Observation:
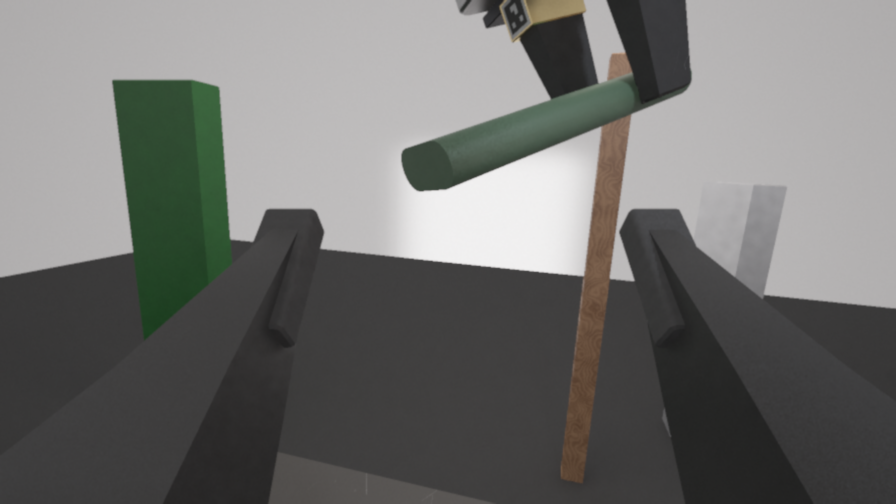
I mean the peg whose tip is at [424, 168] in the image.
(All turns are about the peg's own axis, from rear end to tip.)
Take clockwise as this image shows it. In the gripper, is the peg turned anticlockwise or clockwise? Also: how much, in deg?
Clockwise, 8 degrees
